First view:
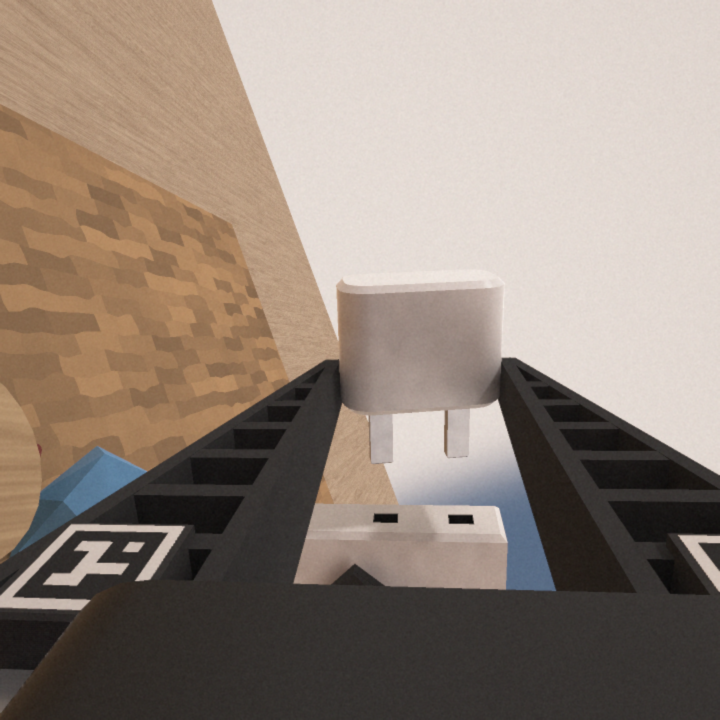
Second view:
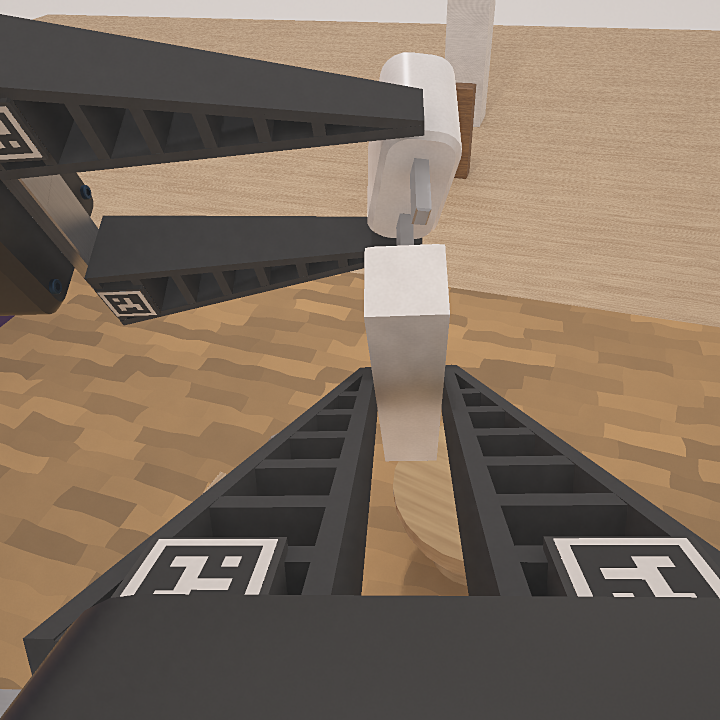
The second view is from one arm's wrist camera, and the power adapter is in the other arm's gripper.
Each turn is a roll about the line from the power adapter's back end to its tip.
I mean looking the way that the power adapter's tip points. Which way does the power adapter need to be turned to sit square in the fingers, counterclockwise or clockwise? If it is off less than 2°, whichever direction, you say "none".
clockwise

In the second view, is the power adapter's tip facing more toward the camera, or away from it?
toward

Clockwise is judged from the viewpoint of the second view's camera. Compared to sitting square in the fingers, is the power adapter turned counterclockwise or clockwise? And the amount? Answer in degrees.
clockwise, 12°

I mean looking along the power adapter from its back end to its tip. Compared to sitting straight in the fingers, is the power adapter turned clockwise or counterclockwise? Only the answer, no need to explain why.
counterclockwise

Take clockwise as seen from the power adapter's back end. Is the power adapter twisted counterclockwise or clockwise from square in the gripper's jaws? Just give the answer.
counterclockwise
